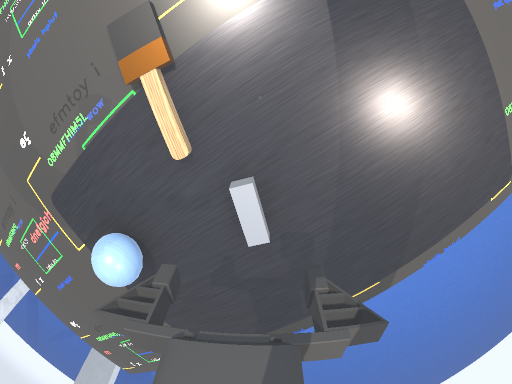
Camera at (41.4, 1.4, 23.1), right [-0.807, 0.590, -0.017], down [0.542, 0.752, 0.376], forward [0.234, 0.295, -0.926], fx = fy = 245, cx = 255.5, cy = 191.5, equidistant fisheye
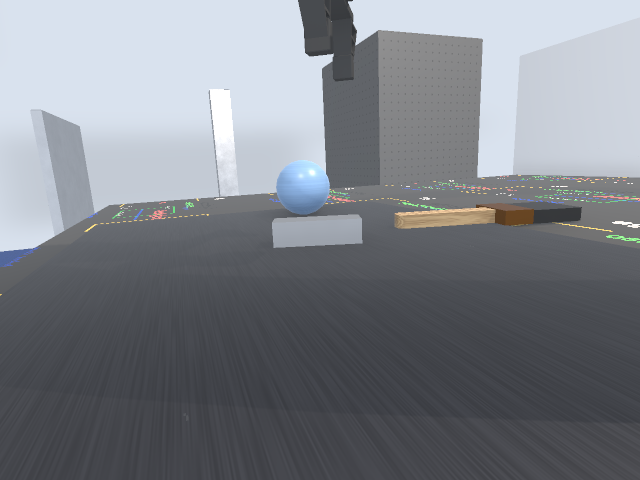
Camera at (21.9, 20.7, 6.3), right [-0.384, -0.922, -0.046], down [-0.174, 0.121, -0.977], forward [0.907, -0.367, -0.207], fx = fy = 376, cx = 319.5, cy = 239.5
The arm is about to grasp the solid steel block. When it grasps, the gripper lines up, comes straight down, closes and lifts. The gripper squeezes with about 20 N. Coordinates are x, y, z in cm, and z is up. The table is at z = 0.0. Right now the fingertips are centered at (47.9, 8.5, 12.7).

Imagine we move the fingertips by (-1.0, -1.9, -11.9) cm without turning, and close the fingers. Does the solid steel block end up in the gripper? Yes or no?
No

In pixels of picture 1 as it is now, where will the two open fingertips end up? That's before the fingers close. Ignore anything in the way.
(209, 175) and (283, 176)
